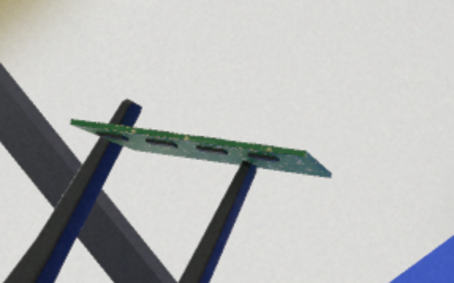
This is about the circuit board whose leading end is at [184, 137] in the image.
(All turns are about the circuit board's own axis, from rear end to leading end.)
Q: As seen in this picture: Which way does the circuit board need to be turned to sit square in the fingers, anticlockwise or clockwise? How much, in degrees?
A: 19° clockwise

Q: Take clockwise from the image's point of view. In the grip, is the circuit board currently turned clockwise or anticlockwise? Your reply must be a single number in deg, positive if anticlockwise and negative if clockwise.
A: 19

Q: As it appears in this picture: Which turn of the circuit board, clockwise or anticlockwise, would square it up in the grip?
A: clockwise
